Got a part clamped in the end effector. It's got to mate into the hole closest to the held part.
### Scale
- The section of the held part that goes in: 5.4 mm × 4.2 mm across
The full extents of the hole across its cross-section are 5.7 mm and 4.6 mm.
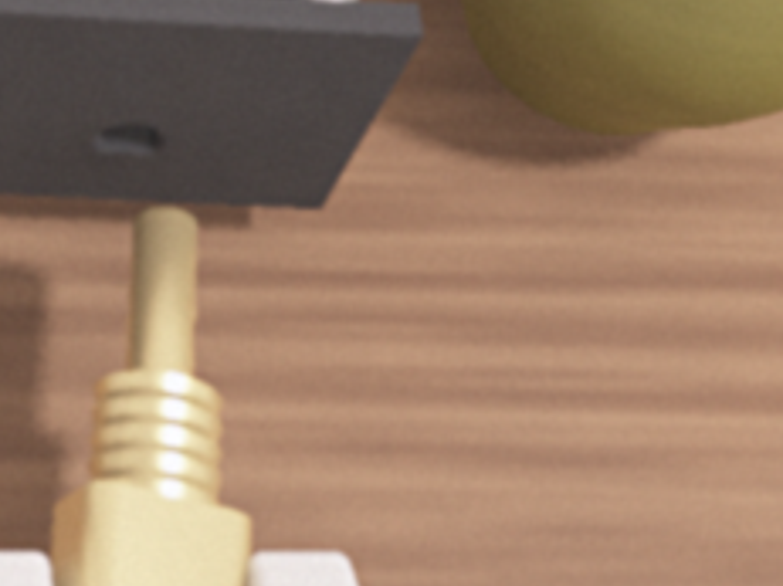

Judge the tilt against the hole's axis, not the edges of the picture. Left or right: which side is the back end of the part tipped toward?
Left
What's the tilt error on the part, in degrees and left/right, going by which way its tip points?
6° right
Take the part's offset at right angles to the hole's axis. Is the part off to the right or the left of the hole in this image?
The right
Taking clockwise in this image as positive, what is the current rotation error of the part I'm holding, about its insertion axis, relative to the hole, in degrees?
+16°
